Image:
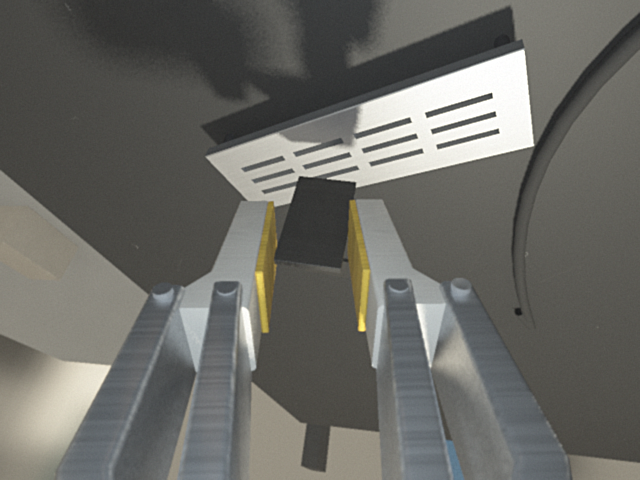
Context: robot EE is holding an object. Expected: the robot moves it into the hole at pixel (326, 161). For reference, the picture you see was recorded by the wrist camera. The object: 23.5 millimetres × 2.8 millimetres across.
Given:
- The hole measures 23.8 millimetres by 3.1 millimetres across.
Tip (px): (327, 181)
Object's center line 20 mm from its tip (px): (318, 217)
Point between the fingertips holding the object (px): (312, 227)
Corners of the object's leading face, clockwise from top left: (299, 175), (356, 181), (356, 186), (299, 180)
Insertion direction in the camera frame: [0.13, -0.83, 0.54]
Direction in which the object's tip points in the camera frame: [0.18, -0.78, 0.60]
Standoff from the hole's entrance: 18 mm
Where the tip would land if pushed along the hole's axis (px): (332, 149)
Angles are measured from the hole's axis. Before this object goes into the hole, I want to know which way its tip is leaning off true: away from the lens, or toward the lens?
Away from the lens
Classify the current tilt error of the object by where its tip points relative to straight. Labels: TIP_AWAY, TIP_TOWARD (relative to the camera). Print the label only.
TIP_AWAY
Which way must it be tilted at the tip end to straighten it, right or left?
left
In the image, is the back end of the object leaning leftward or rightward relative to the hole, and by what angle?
Leftward, 3°
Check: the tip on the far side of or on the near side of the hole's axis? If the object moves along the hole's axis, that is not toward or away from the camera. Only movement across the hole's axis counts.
Near side
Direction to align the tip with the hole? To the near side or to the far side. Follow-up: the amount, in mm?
Far side, 8 mm
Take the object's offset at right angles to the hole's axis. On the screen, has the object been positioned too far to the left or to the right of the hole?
It has been positioned too far to the right.
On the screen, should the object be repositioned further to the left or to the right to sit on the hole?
It should be repositioned further to the left.
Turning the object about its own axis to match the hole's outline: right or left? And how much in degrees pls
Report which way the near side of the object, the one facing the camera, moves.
Left, 25°
